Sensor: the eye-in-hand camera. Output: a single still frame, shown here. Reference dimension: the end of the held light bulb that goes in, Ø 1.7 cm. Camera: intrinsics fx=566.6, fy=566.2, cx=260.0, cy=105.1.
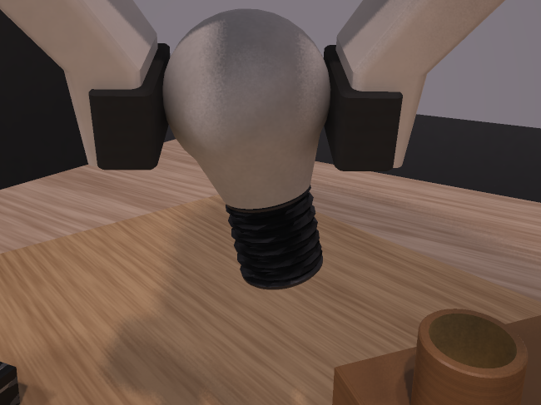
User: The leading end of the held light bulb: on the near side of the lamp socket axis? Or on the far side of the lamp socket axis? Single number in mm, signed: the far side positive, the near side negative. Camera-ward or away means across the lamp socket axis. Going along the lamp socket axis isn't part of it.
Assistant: -13.4

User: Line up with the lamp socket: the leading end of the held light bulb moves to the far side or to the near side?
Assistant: far side

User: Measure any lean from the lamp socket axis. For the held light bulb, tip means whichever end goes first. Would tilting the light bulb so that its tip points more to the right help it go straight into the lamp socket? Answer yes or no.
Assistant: no
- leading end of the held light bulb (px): (282, 266)
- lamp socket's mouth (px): (471, 339)
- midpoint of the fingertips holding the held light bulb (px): (246, 137)
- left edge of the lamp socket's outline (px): (428, 331)
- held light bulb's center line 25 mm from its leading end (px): (258, 149)
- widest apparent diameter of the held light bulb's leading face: 78 px
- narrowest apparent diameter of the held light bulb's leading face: 41 px
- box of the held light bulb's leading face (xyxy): [244, 246, 321, 289]
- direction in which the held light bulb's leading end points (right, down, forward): [0.19, 0.95, 0.25]
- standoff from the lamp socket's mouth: 18.8 mm
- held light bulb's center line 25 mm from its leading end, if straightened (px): (285, 147)
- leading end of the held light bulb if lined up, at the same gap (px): (482, 259)
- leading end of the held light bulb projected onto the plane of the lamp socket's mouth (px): (280, 348)
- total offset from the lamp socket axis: 40.9 mm
